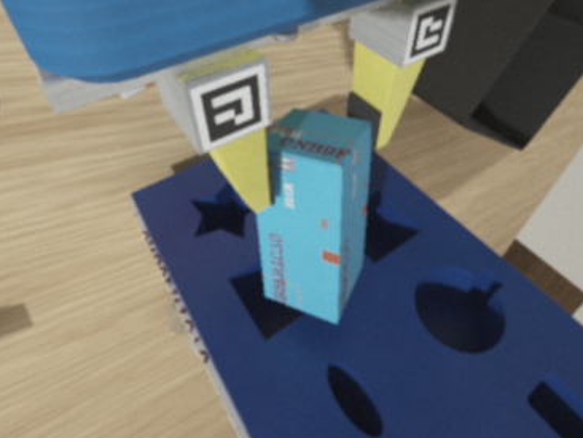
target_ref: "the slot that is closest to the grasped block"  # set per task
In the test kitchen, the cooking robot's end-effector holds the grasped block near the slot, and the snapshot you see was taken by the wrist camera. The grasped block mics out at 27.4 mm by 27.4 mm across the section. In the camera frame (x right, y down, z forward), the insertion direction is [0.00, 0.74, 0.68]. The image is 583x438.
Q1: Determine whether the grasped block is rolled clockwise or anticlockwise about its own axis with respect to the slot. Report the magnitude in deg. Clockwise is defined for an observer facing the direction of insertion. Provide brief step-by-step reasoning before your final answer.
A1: Across its tip, its midline runs from (284, 270) to (348, 293)
Matched to the slot, that would run from (296, 259) to (337, 306)
So it's rolled about 30° anticlockwise
=> anticlockwise, 30°

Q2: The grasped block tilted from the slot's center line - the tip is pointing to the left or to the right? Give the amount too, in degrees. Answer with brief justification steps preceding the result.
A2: Tip at (315, 281)
50 mm back along its center line: (314, 171)
If it were straight, that would be at (319, 195)
The difference has a component of 3.3 px to the left
At about 3.33 px/mm, that's 3.3 / 3.33 = 1.0 mm
Its back end leans asin(1.0 / 50) = 1° that way, so its tip points to the right
=> right, 1°

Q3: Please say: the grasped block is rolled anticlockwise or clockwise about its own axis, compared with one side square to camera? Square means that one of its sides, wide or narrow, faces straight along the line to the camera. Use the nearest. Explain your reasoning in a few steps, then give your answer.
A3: Across its tip, its midline runs from (284, 270) to (348, 293)
Square to the camera, that would run from (280, 281) to (350, 281)
So it's rolled about 24° clockwise
=> clockwise

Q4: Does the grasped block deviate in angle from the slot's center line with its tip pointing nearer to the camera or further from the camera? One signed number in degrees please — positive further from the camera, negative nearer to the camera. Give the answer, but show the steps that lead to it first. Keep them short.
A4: Tip at (315, 281)
50 mm back along its center line: (314, 171)
If it were straight, that would be at (319, 195)
The difference has a component of 26.6 px further from the camera
At about 2.52 px/mm, that's 26.6 / 2.52 = 10.6 mm
Its back end leans asin(10.6 / 50) = 12° that way, so its tip points nearer to the camera
=> -12

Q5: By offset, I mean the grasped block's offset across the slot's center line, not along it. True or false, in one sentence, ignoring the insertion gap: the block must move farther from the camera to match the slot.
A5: True, it must move farther from the camera.

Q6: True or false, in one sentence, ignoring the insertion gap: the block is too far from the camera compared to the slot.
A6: False, it is not too far from the camera.

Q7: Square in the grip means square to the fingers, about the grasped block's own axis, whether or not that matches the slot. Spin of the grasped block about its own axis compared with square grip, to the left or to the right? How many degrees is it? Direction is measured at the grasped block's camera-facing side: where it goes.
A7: right, 31°

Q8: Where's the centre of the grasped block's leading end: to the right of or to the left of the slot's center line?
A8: right

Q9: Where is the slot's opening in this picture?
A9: (277, 287)

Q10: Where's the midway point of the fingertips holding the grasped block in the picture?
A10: (313, 163)

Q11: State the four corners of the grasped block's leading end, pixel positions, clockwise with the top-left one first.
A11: (299, 247), (360, 267), (336, 323), (267, 296)

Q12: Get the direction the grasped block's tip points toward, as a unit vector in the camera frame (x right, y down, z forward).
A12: [0.02, 0.86, 0.50]

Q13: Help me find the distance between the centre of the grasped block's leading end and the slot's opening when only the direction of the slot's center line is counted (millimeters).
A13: 12.1 mm

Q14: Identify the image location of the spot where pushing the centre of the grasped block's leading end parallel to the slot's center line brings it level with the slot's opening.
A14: (314, 296)

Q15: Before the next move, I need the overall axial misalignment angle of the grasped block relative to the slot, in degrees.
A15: 12°

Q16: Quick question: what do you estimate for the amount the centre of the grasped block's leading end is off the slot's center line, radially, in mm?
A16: 15.2 mm
